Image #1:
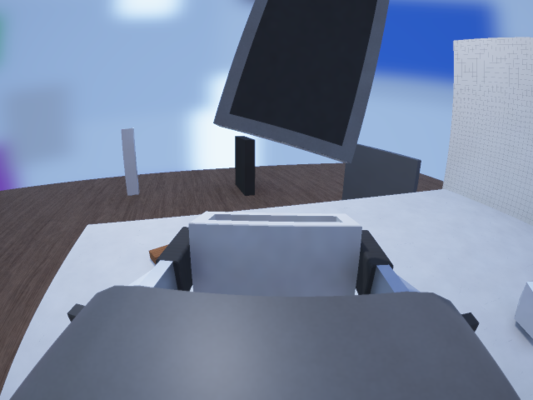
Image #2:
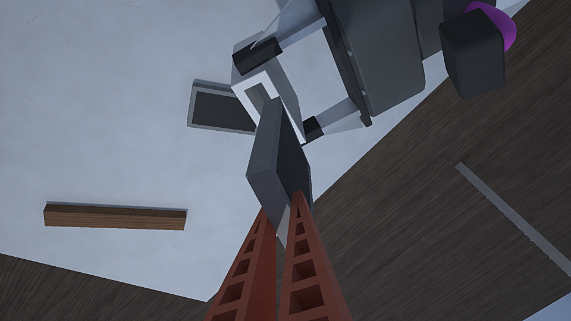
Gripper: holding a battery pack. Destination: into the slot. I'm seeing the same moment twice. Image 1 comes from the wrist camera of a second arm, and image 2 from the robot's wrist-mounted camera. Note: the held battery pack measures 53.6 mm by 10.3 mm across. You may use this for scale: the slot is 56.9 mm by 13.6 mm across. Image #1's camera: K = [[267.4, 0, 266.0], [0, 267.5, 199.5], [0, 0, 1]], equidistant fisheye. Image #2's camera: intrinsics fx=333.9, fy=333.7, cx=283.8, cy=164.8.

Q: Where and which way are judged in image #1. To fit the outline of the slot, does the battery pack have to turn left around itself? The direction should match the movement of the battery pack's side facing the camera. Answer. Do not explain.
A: no

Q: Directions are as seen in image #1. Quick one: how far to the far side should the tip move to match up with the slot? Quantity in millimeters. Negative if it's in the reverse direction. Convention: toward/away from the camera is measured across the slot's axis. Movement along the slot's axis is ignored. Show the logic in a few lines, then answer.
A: Image #1: tip at (281, 142), slot at (275, 218)
Image #2: tip at (288, 135), slot at (271, 116)
Let g be the gap along the axis, d the offset away from image #1's camera, and s the offset to the right in image #1
s ≈ 2.1 mm
In image #1 it looks 28.6 mm out along the axis: 0.98 g + 0.2 d = 28.6
In image #2 it looks 10.0 mm across the axis (right is positive): -0.92 d - 0.38 s = 10.0
Solving: g = 31.6 mm, d = -11.7 mm
Answer: 11.7

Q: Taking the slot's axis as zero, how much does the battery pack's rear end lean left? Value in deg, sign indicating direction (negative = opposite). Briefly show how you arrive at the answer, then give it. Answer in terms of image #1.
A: Tip at (281, 142)
50 mm back along its center line: (315, 30)
If it were straight, that would be at (282, 26)
The difference has a component of 32.9 px right
At about 2.44 px/mm, that's 32.9 / 2.44 = 13.5 mm
Its rear end leans asin(13.5 / 50) = 16° that way, so its tip points left
Answer: -16

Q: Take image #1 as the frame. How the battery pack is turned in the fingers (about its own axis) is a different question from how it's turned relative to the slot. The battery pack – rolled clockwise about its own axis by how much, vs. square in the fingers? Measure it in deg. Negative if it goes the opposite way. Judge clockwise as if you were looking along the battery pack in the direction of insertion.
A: 3

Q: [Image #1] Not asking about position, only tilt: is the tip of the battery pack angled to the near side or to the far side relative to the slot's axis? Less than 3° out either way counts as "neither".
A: neither
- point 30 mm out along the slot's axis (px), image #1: (276, 148)
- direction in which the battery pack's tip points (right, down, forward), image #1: [-0.28, 0.95, 0.15]
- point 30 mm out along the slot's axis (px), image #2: (273, 143)
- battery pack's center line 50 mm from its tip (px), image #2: (286, 175)
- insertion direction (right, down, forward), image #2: [-0.08, -0.69, 0.72]
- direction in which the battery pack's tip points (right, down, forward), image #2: [0.03, -0.49, 0.87]
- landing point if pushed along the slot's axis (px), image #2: (284, 108)
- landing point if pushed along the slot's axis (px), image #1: (280, 224)
